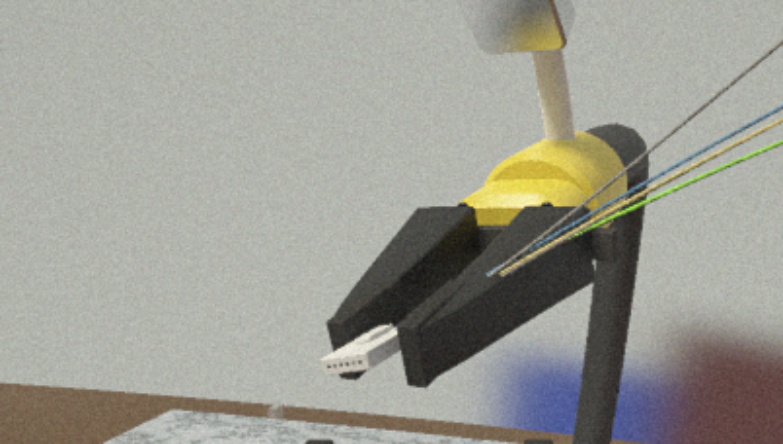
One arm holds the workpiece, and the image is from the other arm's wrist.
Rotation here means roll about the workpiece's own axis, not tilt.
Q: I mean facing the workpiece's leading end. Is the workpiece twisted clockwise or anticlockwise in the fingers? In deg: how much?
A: 12° anticlockwise
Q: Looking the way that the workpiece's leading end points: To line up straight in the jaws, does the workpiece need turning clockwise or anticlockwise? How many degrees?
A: 12° anticlockwise
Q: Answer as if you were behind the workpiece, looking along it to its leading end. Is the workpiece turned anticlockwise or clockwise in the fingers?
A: clockwise
